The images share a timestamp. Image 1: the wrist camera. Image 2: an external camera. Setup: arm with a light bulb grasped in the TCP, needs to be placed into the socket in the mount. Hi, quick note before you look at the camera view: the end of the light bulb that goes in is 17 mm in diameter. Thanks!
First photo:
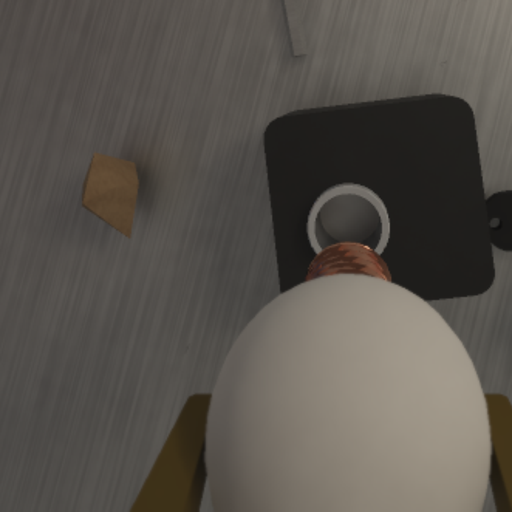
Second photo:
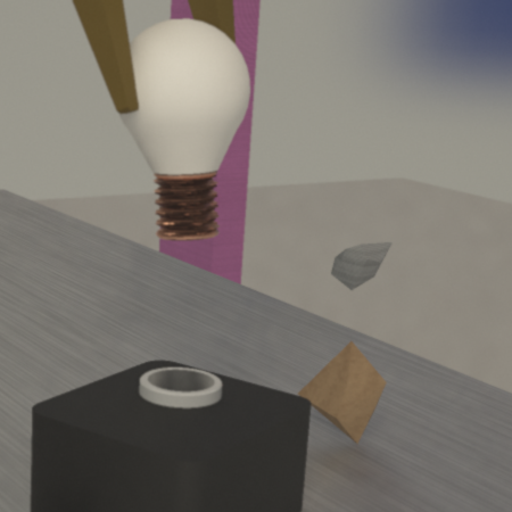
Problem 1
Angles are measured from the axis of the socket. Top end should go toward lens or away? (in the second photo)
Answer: toward
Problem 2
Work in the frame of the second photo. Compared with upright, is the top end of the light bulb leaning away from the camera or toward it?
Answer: away
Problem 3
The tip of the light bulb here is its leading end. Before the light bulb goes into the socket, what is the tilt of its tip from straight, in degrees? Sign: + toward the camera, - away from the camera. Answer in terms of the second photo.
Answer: +2°
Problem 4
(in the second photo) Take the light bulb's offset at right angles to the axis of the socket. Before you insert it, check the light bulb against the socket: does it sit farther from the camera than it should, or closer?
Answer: Closer
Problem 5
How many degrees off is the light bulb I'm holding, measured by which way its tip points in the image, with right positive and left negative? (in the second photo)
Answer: 5°
